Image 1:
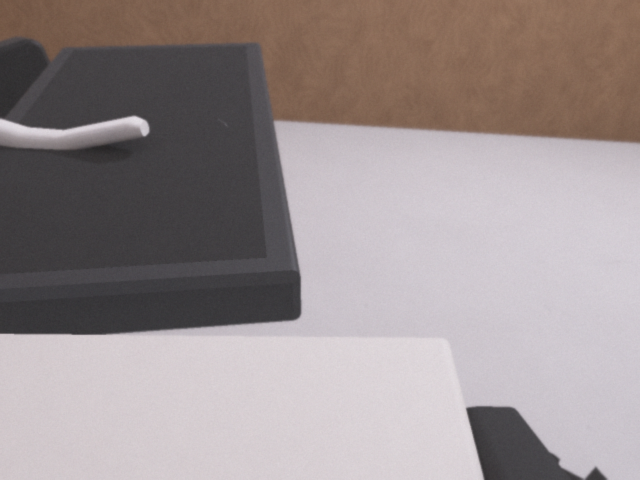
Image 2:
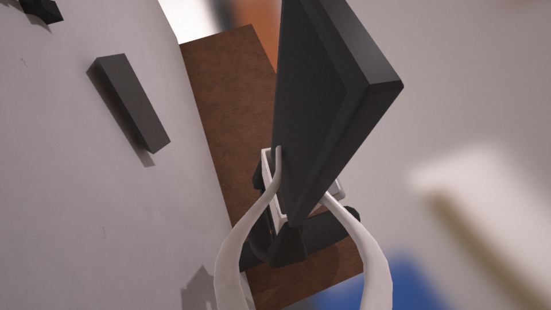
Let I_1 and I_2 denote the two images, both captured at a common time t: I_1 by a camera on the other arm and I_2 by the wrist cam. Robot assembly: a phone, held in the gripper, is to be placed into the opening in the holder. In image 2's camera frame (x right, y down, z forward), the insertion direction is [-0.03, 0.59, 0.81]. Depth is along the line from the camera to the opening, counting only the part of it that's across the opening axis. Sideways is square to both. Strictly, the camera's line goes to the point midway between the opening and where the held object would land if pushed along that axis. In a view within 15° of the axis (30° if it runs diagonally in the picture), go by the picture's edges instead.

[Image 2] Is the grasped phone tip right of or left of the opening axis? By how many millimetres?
5.6 mm right
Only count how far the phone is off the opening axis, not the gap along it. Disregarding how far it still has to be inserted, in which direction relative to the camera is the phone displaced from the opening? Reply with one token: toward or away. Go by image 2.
toward
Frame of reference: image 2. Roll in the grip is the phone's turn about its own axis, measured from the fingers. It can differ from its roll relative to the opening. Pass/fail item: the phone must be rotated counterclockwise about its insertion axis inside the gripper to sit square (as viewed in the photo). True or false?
False
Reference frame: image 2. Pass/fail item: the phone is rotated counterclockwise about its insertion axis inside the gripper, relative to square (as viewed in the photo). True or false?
True
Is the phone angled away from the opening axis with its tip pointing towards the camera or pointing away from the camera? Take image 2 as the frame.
away
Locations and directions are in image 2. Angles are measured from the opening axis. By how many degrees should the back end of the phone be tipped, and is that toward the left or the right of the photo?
2°, toward the left.
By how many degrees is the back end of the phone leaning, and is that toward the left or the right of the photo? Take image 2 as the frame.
2°, toward the right.
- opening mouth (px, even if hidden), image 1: (172, 383)
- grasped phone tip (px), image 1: (88, 316)
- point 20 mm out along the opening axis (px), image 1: (199, 289)
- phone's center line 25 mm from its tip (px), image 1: (114, 226)
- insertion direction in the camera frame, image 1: [-0.01, 0.53, -0.85]
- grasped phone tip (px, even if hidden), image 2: (284, 186)
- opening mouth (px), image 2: (278, 178)
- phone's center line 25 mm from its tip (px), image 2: (288, 172)
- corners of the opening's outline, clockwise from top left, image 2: (264, 151), (275, 149), (295, 211), (281, 214)
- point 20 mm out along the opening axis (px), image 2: (279, 165)
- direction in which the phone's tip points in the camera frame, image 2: [-0.06, 0.49, 0.87]
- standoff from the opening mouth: 12.1 mm
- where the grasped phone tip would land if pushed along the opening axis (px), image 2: (284, 193)
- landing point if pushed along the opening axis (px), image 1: (57, 377)
